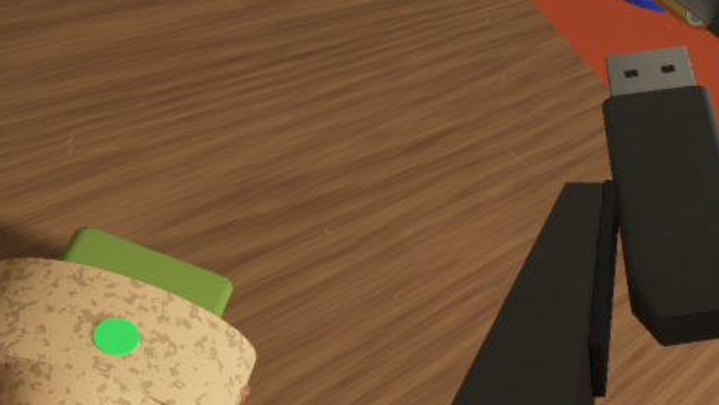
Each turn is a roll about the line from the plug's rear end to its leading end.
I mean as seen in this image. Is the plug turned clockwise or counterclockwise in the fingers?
counterclockwise
